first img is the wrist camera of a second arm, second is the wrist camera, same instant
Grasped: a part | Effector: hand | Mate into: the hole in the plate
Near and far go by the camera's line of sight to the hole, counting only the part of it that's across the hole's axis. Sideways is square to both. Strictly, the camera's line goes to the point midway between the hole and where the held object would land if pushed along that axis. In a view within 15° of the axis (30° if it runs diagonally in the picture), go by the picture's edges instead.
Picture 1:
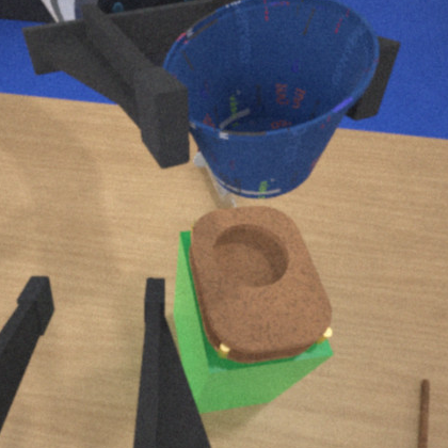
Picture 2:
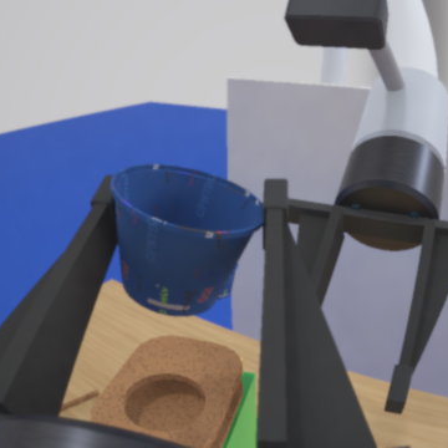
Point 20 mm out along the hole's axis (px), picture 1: (259, 231)

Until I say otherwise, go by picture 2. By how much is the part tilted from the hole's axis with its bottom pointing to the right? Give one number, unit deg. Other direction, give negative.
-14
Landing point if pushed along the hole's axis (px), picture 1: (230, 256)
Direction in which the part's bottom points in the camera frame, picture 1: [0.23, 0.44, 0.87]
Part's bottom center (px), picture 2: (169, 286)
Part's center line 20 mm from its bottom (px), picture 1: (261, 114)

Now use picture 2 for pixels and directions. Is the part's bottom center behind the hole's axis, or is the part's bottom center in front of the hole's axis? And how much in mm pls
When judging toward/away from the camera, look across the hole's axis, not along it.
5.3 mm in front

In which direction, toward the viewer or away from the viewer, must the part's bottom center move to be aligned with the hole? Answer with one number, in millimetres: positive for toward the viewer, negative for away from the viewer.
-5.3
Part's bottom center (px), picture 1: (261, 156)

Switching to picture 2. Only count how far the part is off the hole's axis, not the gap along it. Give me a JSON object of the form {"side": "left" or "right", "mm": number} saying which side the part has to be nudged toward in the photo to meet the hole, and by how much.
{"side": "left", "mm": 9.6}

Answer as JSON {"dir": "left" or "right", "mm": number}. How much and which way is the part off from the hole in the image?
{"dir": "right", "mm": 9.6}
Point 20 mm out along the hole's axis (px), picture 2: (158, 371)
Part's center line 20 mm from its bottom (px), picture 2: (178, 242)
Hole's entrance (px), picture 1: (250, 253)
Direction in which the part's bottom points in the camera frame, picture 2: [-0.27, 0.93, 0.23]
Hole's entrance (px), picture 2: (163, 400)
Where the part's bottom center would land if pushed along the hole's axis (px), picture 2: (185, 406)

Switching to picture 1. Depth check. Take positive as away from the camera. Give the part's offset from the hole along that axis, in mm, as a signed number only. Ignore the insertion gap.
-5.6

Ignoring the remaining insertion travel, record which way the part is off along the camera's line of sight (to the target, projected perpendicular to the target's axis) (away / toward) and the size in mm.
Toward, 5.6 mm
